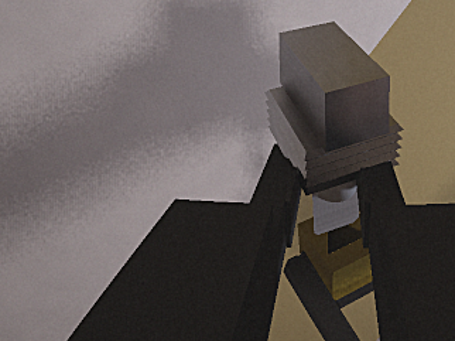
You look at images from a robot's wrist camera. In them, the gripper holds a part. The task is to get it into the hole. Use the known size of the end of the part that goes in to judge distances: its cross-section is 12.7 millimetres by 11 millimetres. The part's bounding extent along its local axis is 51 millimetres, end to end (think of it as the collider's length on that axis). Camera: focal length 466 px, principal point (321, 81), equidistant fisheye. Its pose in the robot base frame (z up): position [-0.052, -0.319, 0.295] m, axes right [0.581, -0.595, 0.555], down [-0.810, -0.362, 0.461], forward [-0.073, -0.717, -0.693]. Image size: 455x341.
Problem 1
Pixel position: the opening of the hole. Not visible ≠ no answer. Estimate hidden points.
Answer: (341, 234)
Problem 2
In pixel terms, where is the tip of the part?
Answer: (331, 220)
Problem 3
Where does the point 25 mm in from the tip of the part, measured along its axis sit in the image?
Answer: (330, 151)
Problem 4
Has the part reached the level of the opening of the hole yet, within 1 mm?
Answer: No
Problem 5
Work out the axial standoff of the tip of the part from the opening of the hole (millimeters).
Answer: 10.2
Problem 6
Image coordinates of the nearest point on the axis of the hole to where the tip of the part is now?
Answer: (341, 211)
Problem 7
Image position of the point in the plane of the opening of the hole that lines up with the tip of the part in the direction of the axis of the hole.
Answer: (331, 243)
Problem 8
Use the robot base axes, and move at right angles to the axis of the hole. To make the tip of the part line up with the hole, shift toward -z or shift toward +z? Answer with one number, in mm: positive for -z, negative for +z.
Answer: 0.9
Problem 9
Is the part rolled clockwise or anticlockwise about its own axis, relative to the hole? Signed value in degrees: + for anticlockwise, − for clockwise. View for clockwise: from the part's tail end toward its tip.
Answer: -7.3
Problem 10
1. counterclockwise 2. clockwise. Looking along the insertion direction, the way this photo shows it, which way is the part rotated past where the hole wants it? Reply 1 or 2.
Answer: 2
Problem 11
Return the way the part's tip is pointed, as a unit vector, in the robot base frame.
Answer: [-0.71, -0.71, 0.01]
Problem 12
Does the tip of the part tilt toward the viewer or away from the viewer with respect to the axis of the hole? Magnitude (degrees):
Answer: 0.3° toward
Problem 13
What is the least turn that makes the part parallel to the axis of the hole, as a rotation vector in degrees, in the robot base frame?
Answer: [0, 0, 0]
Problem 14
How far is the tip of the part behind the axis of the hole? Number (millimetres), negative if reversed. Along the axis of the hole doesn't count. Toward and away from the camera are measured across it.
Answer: -3.2
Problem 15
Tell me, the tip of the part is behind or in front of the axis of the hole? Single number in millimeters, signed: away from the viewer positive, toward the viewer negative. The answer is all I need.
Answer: -3.2
